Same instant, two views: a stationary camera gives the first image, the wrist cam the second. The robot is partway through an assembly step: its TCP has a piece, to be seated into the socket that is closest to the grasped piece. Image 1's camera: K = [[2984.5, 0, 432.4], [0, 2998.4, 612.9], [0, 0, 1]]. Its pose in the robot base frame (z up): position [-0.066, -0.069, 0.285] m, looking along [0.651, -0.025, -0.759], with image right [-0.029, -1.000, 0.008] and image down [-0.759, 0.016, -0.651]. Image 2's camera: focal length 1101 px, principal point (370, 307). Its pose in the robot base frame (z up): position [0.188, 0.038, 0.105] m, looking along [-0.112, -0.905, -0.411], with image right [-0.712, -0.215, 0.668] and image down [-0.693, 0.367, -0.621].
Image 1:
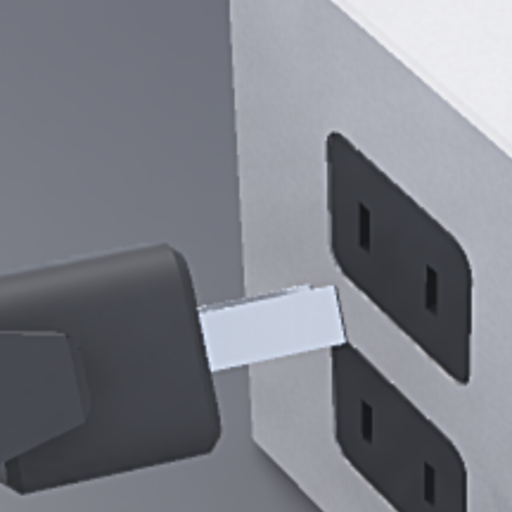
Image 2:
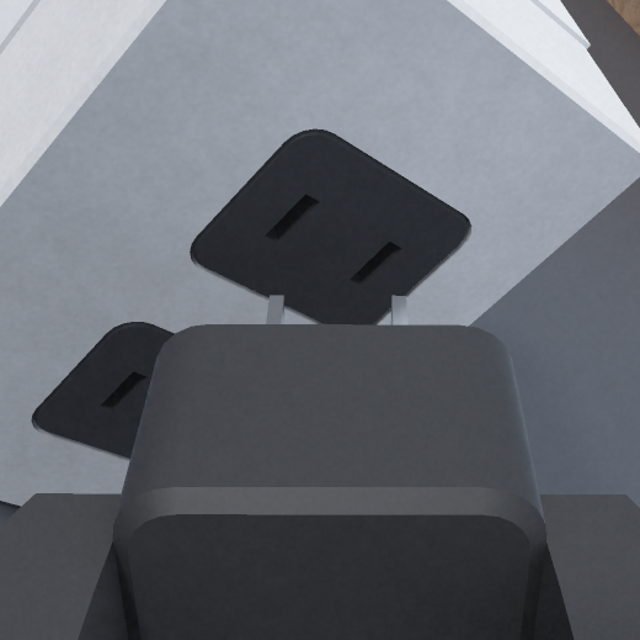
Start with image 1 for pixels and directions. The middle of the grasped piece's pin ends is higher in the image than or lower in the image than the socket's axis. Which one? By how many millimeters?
2 mm lower

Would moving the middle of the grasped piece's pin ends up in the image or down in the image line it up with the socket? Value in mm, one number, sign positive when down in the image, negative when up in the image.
-2

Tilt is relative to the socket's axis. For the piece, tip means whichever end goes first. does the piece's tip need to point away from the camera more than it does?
yes

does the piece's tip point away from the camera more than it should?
no

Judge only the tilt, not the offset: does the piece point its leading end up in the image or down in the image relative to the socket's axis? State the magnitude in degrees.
14° down

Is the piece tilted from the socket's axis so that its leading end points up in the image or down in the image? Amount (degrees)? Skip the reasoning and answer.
14° down

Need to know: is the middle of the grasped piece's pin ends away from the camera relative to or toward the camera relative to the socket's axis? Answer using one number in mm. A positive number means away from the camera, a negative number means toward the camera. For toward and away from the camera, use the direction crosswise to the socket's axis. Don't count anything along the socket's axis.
2

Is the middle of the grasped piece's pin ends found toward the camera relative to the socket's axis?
no

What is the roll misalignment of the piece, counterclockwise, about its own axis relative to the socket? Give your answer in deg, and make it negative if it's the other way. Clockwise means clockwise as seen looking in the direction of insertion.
41

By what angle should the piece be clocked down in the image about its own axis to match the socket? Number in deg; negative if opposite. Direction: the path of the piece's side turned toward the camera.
41

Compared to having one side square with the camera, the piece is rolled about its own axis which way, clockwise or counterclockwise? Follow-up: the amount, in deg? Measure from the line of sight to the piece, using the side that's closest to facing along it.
3° clockwise
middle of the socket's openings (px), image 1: (397, 259)
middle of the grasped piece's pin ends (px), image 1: (328, 312)
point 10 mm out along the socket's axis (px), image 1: (324, 296)
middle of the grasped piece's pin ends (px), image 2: (338, 318)
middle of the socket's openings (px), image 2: (335, 242)
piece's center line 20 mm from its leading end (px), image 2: (335, 440)
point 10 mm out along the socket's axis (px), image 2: (355, 305)
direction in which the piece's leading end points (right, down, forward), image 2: [-0.01, -0.54, 0.84]
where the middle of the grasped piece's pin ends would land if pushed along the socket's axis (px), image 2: (319, 258)
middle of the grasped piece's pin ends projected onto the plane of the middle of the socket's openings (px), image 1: (397, 277)
